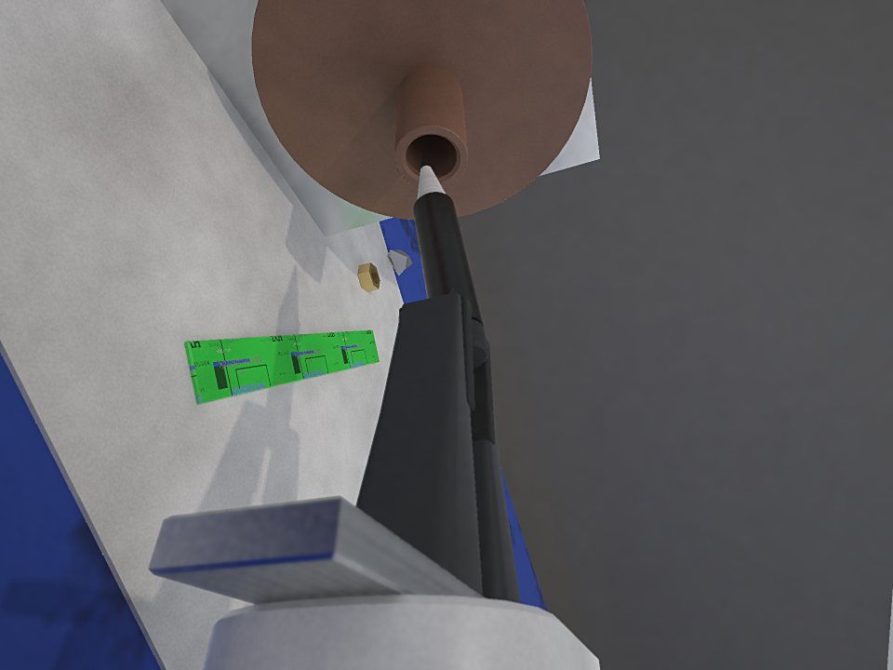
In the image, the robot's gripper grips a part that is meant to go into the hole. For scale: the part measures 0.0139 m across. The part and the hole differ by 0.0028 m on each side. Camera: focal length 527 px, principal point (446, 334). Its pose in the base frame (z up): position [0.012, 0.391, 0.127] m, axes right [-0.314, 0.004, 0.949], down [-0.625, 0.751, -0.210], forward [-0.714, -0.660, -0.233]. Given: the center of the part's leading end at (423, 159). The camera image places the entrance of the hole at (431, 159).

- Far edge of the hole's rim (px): (431, 181)
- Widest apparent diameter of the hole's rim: 52 px
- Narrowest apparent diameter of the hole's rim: 44 px
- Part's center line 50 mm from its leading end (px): (442, 253)
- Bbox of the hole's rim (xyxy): [405, 136, 456, 181]
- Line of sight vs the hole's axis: 35.0°
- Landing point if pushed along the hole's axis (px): (423, 150)
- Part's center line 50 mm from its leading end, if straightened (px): (424, 256)

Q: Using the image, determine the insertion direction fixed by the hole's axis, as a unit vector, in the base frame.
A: [0.09, -1.00, 0.00]

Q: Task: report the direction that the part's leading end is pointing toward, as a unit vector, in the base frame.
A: [0.10, -0.99, -0.11]

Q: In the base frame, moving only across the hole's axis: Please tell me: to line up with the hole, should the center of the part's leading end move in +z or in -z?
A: +z

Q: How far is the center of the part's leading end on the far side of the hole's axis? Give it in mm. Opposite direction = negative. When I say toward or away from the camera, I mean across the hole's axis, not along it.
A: -4

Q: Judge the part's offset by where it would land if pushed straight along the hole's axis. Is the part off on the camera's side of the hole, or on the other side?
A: the camera's side

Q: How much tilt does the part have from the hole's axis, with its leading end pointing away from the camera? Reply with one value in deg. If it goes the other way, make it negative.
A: 1.3

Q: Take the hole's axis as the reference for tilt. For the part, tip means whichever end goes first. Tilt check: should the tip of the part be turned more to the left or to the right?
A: right

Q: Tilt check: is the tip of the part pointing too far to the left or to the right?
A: left
